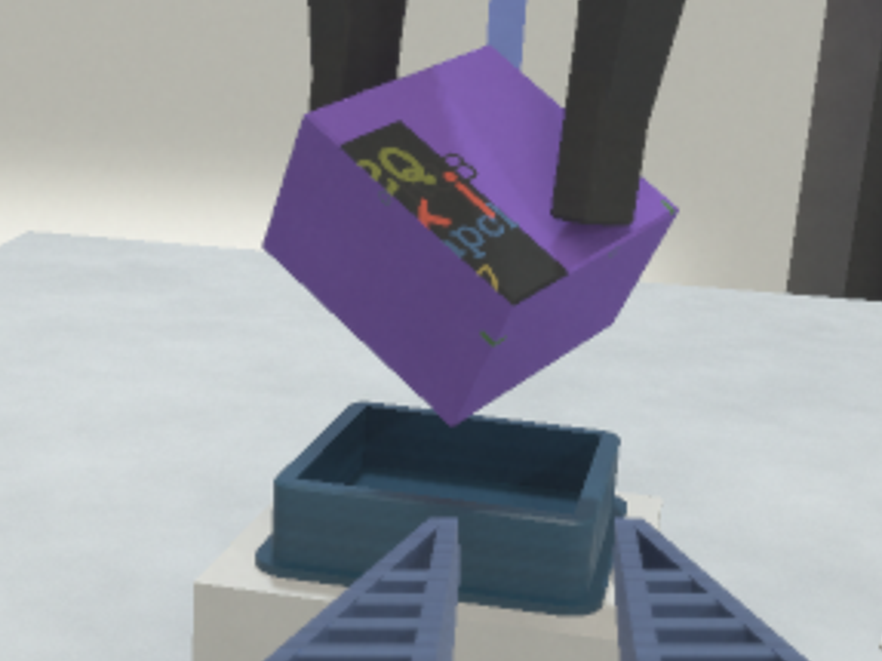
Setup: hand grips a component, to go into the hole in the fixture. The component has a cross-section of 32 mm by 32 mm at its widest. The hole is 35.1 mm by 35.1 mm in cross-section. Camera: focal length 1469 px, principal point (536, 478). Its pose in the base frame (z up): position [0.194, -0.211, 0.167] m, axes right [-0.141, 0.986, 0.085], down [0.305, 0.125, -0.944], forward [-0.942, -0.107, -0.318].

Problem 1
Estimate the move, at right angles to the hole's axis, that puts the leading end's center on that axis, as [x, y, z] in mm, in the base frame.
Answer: [-9.9, 1.9, 0.0]
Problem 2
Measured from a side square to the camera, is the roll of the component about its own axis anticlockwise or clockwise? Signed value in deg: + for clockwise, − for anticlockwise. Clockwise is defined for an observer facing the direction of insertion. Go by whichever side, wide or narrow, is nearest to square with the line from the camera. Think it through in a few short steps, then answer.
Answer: Across its leading end, its midline runs from (356, 209) to (533, 372)
Square to the camera, that would run from (326, 235) to (557, 343)
So it's rolled about 26° clockwise
Final answer: 26
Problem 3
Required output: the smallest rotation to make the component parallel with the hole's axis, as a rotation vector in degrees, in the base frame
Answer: [22, -27, 0]
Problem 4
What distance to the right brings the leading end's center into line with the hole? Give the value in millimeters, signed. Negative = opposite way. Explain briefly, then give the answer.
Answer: Leading end at (443, 289), hole at (460, 455)
Gap along the axis ≈ 24.2 mm
Pushed straight in, it lands at (430, 475)
Its miss has a component of 27.7 px to the left
Scale that way ≈ 7.63 px/mm
Offset = 27.7 / 7.63 = 3.6 mm
Final answer: 3.6
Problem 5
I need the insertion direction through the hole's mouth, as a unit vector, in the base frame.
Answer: [0.00, 0.00, -1.00]
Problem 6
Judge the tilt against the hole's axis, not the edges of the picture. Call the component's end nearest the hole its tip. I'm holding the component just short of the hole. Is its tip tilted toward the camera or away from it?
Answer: Away from the camera.
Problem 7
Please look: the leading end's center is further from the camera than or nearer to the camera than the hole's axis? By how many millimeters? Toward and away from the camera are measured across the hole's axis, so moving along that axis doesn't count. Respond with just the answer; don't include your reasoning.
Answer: 9.4 mm nearer
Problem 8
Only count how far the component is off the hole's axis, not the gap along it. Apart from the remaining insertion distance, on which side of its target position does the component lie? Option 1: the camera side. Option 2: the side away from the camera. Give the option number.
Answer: 1
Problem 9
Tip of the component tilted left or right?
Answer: Left
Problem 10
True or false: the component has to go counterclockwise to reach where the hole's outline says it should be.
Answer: True.
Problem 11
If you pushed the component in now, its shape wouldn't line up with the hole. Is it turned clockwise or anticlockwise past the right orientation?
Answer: It's turned clockwise past it.
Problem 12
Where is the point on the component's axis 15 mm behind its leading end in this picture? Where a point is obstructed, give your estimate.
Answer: (484, 199)
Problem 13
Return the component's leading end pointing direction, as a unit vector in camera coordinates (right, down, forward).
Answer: [-0.36, 0.60, 0.71]
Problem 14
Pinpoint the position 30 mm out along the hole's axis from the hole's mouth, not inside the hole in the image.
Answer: (476, 232)
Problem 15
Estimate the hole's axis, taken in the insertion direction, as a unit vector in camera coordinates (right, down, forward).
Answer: [-0.08, 0.94, 0.32]
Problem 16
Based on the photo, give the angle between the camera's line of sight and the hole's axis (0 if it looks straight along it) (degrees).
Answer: 72
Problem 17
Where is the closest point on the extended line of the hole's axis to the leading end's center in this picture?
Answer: (472, 277)
